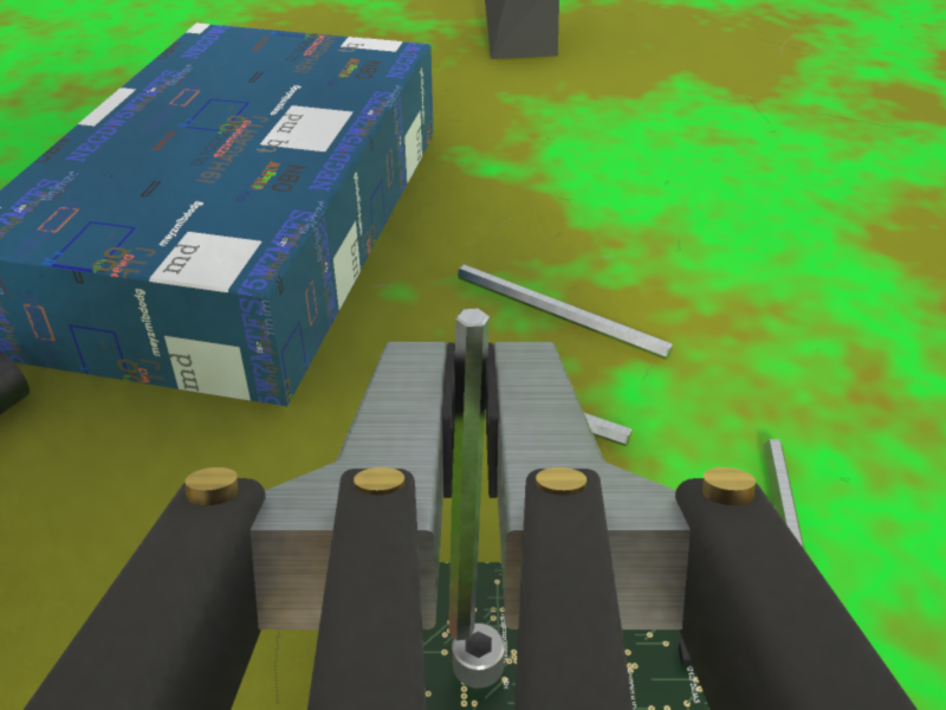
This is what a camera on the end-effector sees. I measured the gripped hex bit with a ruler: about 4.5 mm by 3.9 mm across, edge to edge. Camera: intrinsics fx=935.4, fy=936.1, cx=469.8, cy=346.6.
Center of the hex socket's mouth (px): (478, 644)
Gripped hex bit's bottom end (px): (461, 631)
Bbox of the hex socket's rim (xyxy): [465, 631, 491, 657]
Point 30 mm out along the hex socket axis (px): (479, 534)
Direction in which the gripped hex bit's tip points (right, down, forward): [-0.03, 0.81, 0.59]
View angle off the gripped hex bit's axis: 36.9°
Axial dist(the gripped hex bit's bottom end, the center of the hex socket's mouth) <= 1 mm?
No
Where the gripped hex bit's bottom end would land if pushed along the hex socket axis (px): (461, 643)
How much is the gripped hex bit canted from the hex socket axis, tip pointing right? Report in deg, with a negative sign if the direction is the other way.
-1.6
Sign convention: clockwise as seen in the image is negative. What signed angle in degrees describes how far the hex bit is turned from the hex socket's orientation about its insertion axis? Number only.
-21.1
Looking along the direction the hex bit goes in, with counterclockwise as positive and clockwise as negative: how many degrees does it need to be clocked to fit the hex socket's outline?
21.1°
